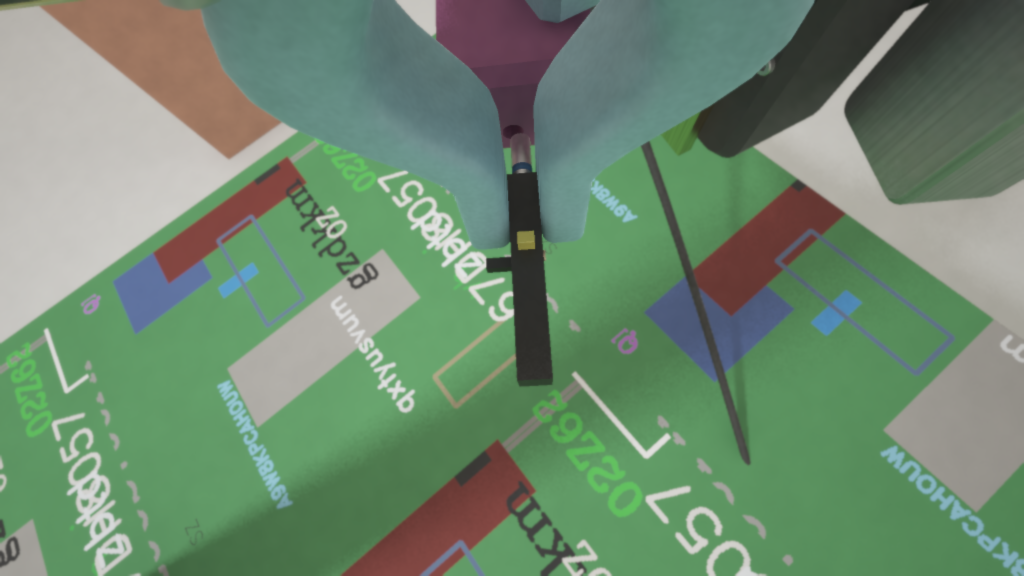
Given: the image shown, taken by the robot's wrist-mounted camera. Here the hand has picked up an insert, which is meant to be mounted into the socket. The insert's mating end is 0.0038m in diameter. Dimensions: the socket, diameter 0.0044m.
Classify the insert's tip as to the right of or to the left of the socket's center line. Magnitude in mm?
1.3 mm right
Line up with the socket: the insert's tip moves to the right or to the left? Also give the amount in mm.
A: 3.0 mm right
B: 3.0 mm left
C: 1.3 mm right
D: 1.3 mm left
D
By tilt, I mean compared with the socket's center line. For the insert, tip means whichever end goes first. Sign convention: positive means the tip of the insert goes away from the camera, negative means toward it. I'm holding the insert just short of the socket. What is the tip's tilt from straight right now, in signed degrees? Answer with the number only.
2
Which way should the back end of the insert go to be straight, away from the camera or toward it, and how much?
Away from the camera, 2 degrees.
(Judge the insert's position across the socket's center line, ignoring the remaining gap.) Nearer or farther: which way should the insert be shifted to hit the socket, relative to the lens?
Farther
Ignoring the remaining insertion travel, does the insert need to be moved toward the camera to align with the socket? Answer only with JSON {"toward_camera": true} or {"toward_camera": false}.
{"toward_camera": false}
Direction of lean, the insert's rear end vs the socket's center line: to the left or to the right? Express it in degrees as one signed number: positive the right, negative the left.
-1
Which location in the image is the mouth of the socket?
[512, 132]
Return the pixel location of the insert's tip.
[520, 139]
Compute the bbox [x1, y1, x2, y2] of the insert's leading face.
[510, 132, 530, 146]
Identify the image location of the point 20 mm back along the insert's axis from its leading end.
[525, 231]
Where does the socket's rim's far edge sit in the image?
[513, 138]
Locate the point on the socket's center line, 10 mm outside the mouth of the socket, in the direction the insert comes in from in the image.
[516, 173]
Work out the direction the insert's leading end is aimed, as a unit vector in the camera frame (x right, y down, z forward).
[-0.04, -0.94, 0.35]
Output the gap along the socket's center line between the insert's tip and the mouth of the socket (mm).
4.9
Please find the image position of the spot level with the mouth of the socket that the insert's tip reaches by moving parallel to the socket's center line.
[518, 119]
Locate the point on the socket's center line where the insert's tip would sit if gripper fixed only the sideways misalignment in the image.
[514, 152]
